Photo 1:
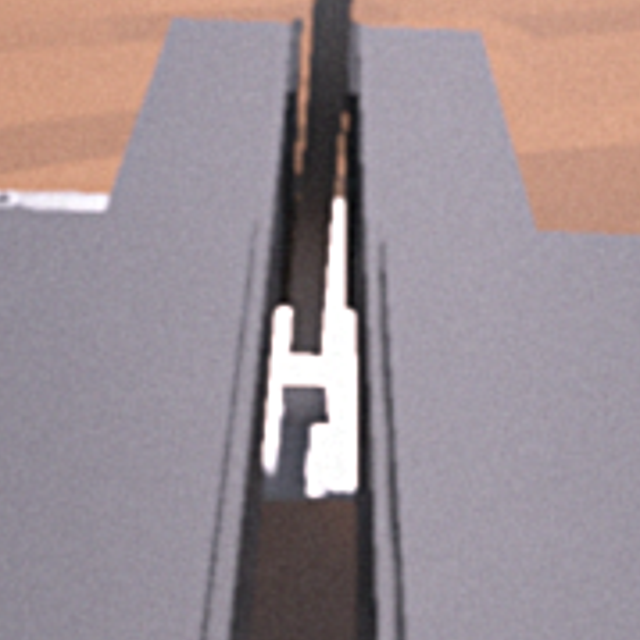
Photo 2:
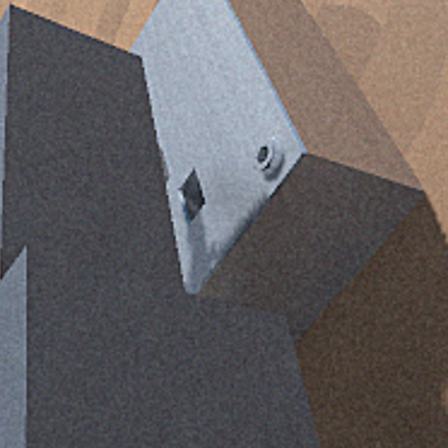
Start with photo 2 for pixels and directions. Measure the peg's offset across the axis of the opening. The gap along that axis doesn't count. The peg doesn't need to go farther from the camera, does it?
No, it doesn't.
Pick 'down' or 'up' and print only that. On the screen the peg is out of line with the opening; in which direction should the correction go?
down
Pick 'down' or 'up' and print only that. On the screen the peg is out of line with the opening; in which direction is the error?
up
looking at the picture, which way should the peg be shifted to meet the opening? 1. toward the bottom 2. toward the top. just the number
1
